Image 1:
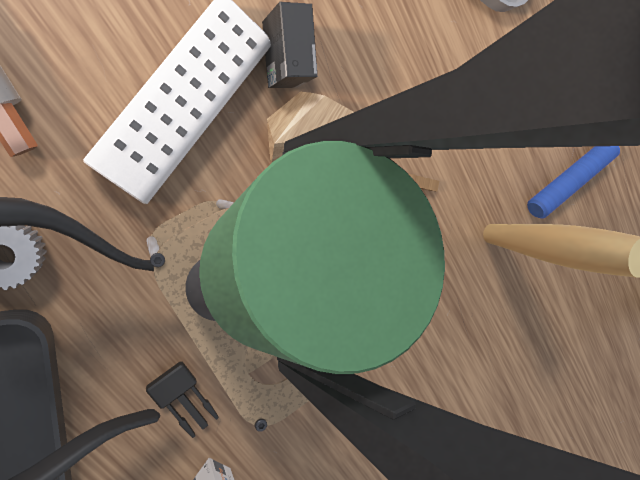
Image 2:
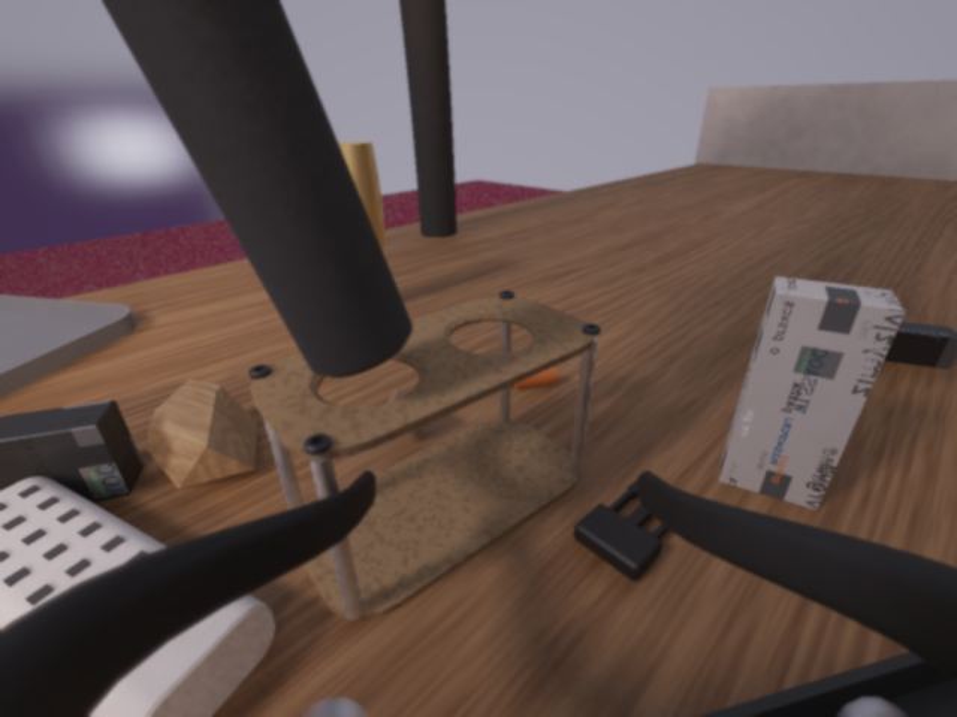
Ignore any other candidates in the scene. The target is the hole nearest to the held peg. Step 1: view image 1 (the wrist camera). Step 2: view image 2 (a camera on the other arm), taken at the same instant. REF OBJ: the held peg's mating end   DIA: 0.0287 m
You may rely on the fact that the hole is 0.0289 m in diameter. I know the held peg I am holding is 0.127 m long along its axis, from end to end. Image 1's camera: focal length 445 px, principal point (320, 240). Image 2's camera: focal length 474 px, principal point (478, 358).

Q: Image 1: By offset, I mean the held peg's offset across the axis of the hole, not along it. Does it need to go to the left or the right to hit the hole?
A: right
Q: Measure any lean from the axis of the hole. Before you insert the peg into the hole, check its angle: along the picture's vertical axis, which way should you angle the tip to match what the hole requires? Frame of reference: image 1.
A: Up
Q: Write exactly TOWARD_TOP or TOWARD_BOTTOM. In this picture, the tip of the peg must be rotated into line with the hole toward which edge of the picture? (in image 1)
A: TOWARD_TOP
